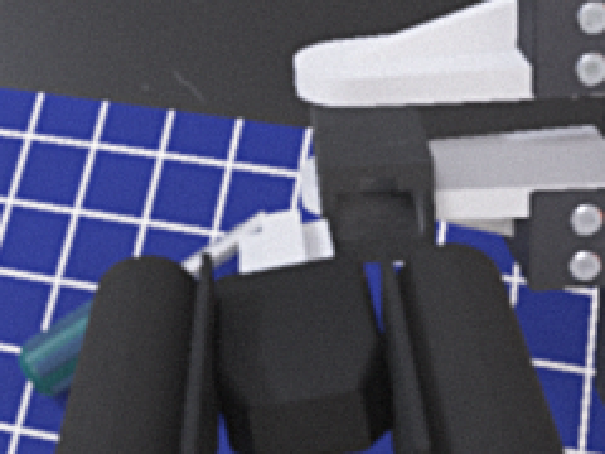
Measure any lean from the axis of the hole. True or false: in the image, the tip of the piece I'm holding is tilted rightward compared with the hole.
False
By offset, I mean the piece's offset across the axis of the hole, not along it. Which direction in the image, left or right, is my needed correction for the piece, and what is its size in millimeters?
Right, 13.0 mm
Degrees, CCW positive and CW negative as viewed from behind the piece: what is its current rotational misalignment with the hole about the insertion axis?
7.8°
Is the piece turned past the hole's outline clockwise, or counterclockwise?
counterclockwise
